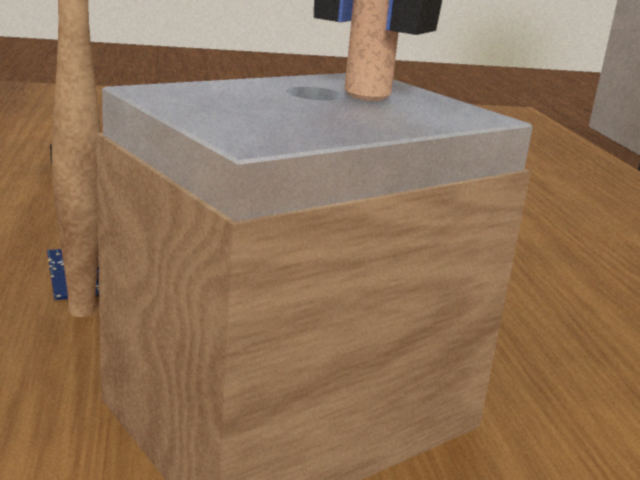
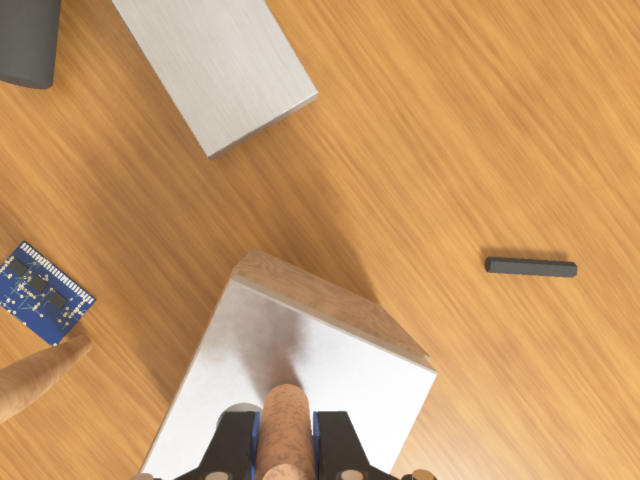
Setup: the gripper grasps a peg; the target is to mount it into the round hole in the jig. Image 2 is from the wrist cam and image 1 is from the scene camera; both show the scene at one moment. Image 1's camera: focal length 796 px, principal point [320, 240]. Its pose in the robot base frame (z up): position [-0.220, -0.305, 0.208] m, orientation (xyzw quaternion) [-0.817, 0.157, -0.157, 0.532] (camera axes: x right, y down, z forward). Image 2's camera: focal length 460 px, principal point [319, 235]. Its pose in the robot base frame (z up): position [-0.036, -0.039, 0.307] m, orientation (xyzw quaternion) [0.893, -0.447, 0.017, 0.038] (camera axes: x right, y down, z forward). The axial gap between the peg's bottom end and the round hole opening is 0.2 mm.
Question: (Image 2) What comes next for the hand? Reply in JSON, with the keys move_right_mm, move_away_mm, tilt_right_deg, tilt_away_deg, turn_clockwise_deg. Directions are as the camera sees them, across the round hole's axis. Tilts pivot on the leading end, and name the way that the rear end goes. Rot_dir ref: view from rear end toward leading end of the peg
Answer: {"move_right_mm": -13.5, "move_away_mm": 10.6, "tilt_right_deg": 0, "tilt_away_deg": 0, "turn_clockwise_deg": 0}
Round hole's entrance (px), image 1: [315, 93]
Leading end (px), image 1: [367, 96]
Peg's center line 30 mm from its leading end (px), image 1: [377, 3]
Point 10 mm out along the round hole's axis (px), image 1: [318, 62]
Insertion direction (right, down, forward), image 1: [-0.09, 0.92, 0.39]
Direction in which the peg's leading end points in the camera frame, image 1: [-0.09, 0.92, 0.39]
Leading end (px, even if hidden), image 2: [286, 404]
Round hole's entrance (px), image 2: [243, 430]
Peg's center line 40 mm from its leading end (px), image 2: [285, 468]
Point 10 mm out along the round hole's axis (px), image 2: [240, 444]
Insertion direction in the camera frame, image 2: [-0.06, -0.05, 1.00]
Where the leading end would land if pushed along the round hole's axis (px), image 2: [286, 403]
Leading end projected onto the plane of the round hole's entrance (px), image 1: [367, 97]
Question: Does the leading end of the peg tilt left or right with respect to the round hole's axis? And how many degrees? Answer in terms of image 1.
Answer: 0.0°
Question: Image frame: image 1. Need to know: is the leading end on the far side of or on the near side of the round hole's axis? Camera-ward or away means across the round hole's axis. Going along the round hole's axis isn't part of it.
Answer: Far side
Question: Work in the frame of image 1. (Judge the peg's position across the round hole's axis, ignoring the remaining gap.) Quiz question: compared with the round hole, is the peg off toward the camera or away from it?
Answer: Away from it
